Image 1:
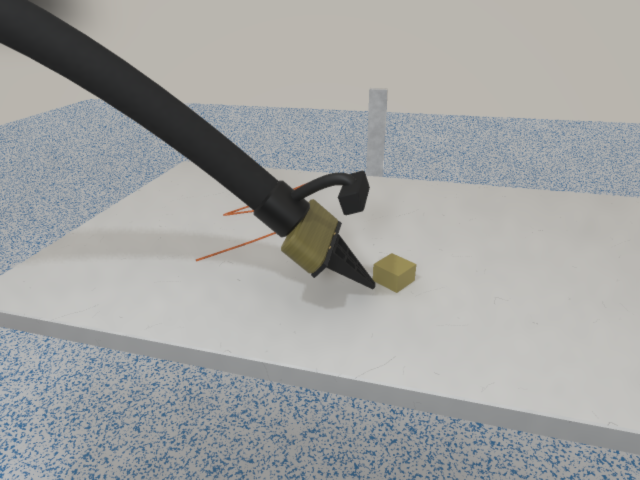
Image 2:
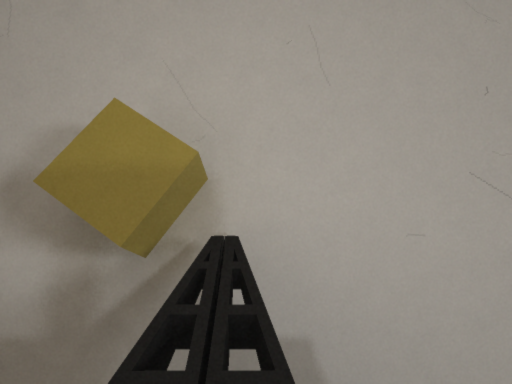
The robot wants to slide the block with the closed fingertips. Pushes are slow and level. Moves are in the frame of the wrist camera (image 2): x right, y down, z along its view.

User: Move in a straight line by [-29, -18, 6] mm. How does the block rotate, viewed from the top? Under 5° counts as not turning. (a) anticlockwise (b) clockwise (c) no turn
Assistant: c

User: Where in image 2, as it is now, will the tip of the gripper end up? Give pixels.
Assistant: [148, 190]

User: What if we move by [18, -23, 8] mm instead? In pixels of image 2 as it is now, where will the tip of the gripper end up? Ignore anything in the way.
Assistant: [275, 177]

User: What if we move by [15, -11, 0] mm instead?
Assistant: [268, 208]
